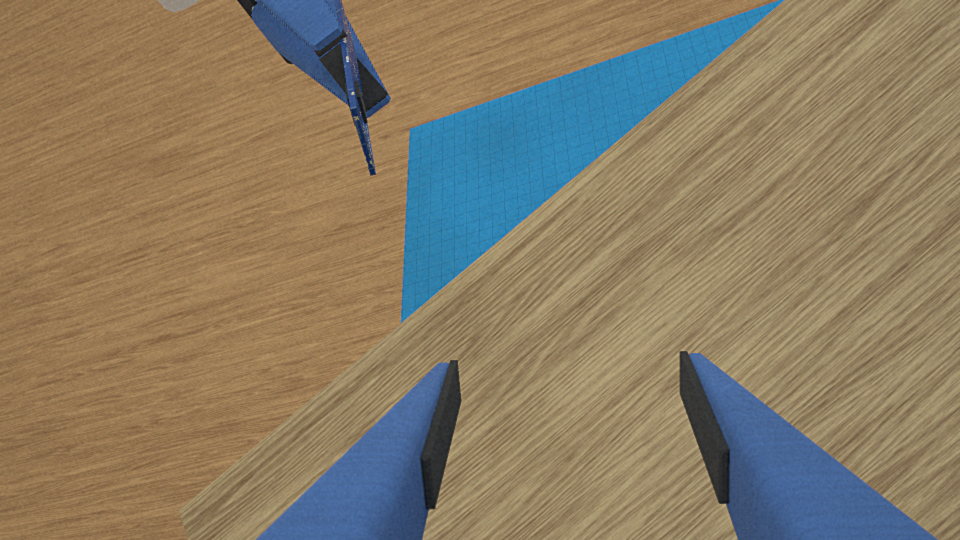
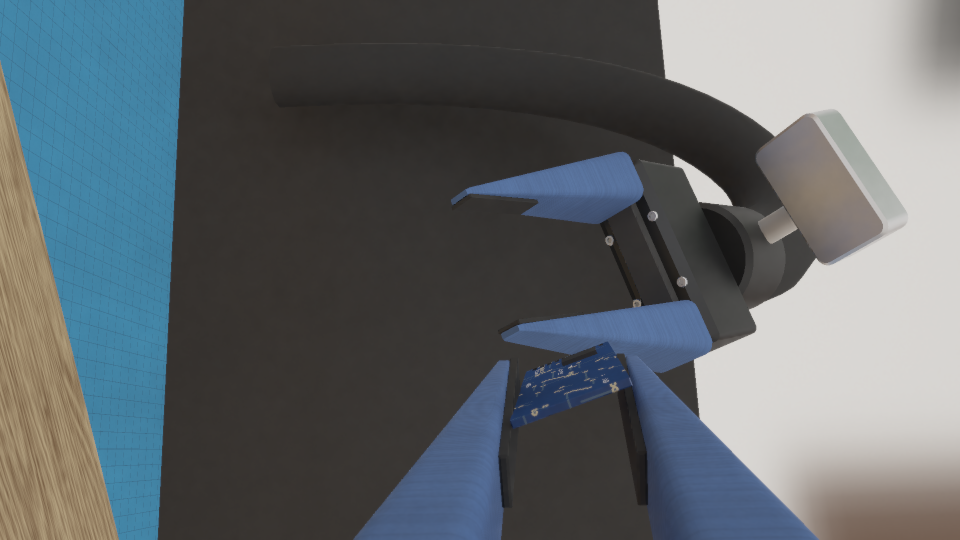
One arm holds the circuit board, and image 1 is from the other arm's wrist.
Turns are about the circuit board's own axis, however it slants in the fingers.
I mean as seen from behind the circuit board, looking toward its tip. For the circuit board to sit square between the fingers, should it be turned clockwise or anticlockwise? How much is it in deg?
clockwise, 18 degrees

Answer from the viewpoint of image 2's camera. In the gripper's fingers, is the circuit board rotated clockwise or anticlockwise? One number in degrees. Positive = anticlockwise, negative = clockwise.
18
